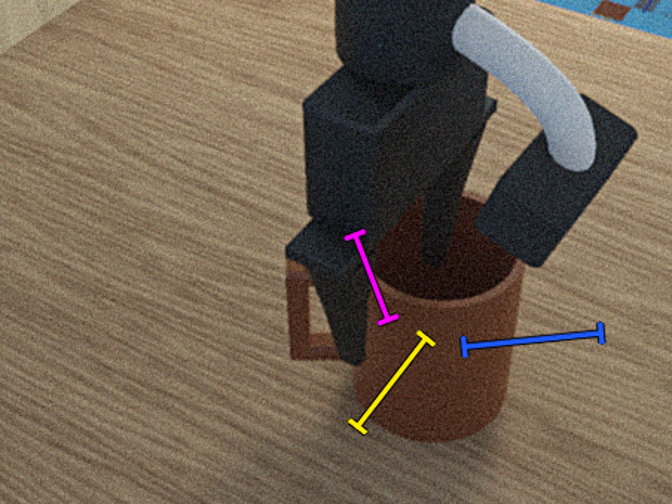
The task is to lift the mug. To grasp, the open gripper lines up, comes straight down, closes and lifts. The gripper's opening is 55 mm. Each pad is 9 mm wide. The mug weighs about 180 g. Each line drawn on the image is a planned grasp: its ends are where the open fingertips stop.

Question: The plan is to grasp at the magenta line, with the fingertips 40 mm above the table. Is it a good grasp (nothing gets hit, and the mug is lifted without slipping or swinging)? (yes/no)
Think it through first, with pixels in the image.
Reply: Open fingertips: (355, 235) and (388, 319)
Way in: clear.
The fingers overlap it by 46 mm from their tips.
Width at the pads: 7 mm
Once gripped, the pads press on it head-on.
Weight: about 180 g
Center of mass: (418, 324), 28 mm horizontally from the middle of where it's gripped
The pads can hold that.
Answer: yes
